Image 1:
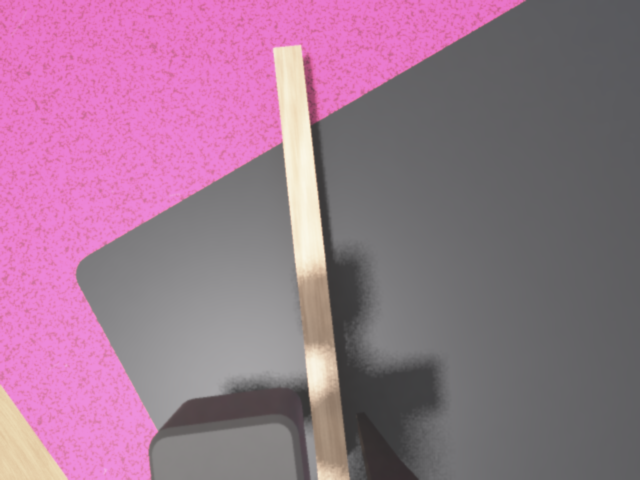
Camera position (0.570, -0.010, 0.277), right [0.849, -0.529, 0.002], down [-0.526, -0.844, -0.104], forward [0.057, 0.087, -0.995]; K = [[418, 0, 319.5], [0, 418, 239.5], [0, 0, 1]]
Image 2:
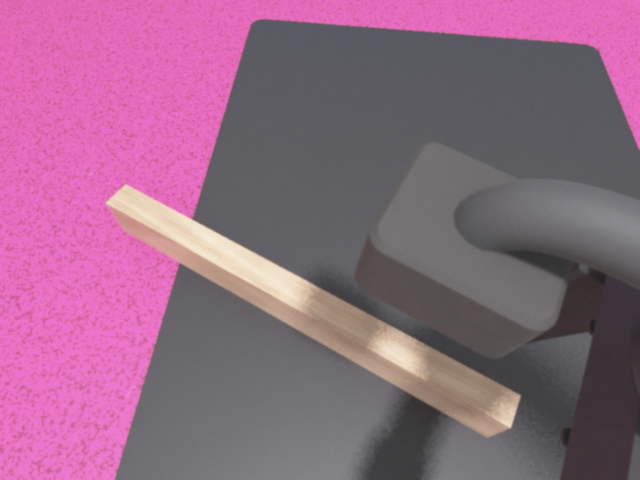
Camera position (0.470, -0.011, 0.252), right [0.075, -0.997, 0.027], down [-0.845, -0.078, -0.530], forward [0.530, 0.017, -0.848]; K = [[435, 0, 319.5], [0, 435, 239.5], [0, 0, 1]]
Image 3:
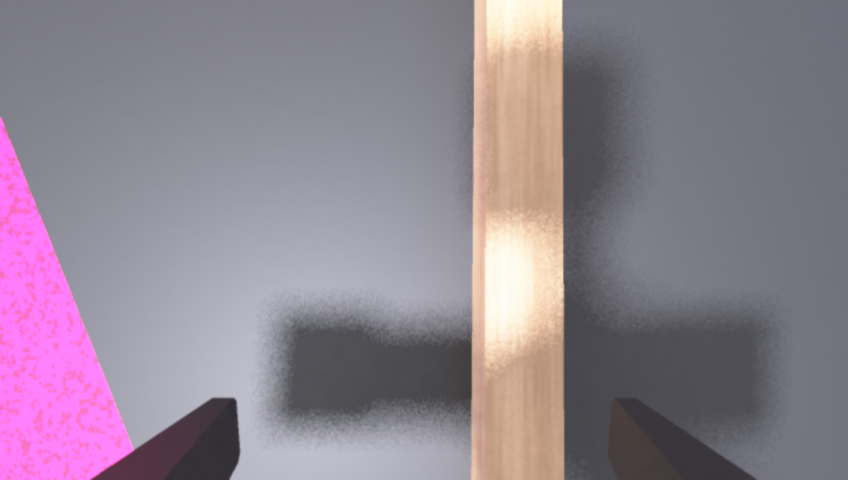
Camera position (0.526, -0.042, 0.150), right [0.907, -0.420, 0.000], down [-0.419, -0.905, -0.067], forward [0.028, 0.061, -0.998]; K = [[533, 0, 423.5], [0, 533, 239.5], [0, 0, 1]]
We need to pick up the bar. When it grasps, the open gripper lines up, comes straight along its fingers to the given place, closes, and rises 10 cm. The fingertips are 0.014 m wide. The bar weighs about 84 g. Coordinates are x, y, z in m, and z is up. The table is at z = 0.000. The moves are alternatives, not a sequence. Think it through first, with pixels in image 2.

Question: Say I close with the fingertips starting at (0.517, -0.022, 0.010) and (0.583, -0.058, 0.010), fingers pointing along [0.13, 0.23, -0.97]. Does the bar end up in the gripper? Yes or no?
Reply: Open fingertips: (334, 410) and (400, 300)
Their height above the table: 0.010 m
Way in: clear.
The fingers overlap it by 0.025 m from their tips.
Width at the pads: 0.017 m
Once gripped, the pads press on it head-on.
Weight: about 84 g
Center of mass: (290, 300)
The pads can hold that.
Answer: Yes

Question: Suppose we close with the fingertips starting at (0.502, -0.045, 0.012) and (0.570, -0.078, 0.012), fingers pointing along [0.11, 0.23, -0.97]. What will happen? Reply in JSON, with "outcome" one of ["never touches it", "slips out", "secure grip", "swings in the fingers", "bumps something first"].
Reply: Open fingertips: (379, 444) and (434, 321)
Their height above the table: 0.012 m
Way in: clear.
The fingers overlap it by 0.022 m from their tips.
Width at the pads: 0.017 m
Once gripped, the pads press on it head-on.
Weight: about 84 g
Center of mass: (290, 300)
The pads can hold that.
Answer: {"outcome": "secure grip"}

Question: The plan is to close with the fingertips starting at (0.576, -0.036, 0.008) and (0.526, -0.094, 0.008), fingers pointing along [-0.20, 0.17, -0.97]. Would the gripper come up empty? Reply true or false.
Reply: Open fingertips: (364, 309) and (468, 403)
Their height above the table: 0.008 m
Way in: a finger hits the bar at (498, 384).
Answer: true

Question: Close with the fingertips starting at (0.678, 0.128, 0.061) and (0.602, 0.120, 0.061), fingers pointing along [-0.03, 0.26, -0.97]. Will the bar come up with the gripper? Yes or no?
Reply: Open fingertips: (116, 104) and (86, 201)
Their height above the table: 0.061 m
Way in: clear.
Between the pads: nothing. They close 0.029 m short of it.
Answer: No
